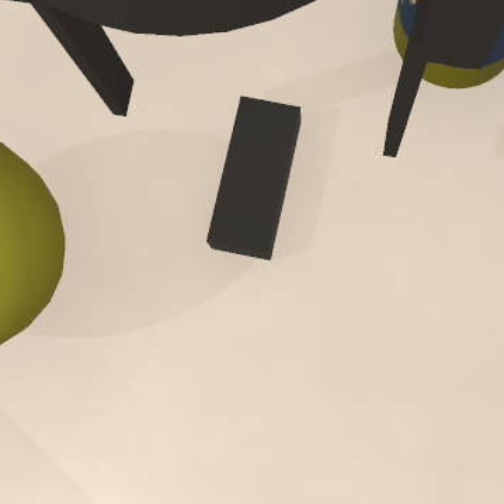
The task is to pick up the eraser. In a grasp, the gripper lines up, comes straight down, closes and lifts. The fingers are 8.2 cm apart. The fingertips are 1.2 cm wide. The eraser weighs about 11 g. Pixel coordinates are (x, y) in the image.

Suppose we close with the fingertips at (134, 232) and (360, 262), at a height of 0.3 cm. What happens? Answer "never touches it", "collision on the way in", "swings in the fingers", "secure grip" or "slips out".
secure grip
